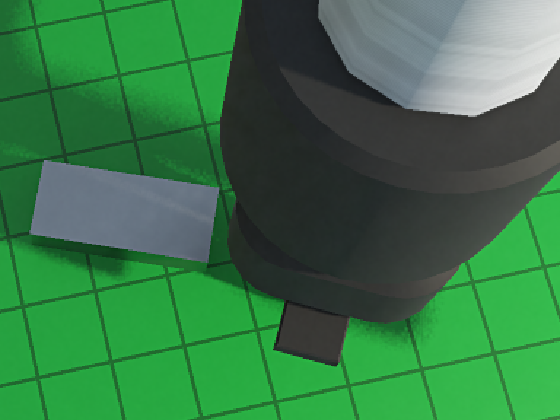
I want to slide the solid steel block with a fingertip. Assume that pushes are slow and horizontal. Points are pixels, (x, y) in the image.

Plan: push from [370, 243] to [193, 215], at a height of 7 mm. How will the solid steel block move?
It slides along with almost no turn.
